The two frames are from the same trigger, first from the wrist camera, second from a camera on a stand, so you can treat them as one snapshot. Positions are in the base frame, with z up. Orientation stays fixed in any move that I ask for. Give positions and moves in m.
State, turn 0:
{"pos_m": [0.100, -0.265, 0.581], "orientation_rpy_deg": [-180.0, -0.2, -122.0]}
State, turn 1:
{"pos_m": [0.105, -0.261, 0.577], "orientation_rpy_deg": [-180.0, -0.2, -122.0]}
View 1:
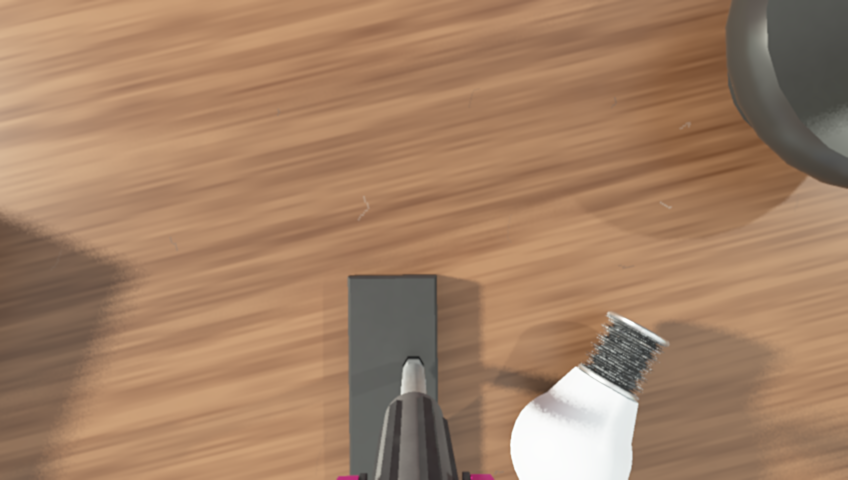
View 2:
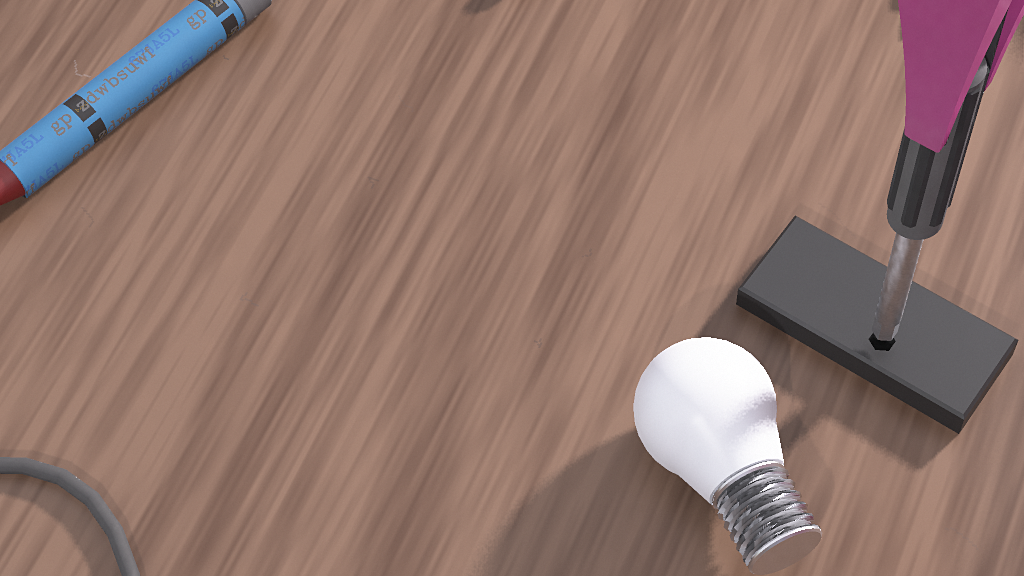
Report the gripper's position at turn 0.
[0.100, -0.265, 0.581]

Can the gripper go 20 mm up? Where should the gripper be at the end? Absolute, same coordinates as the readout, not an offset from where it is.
[0.105, -0.261, 0.597]
